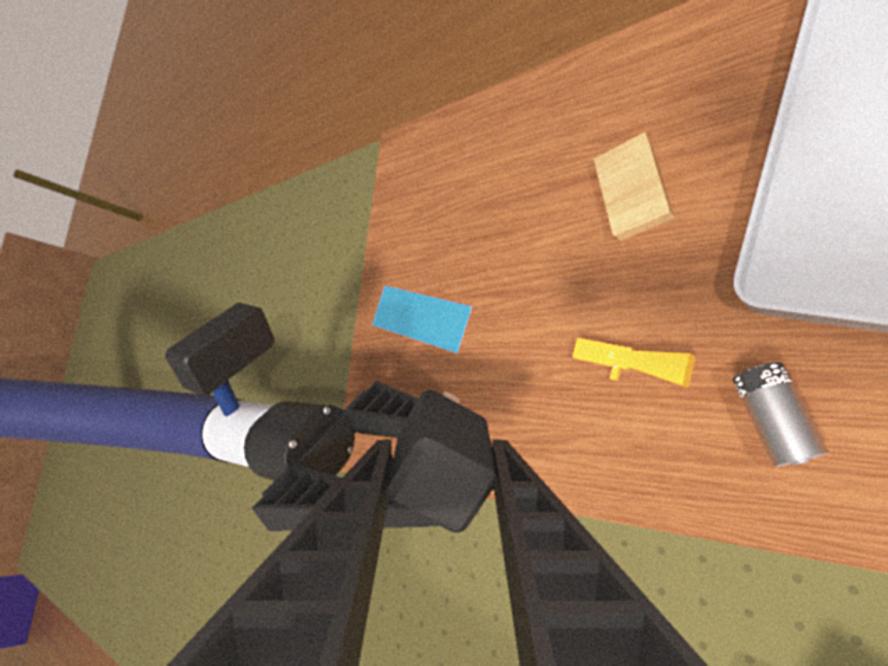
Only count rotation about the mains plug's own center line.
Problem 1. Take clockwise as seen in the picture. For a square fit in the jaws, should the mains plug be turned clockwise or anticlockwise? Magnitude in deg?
Anticlockwise, 30 degrees

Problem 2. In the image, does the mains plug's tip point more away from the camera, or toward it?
Away
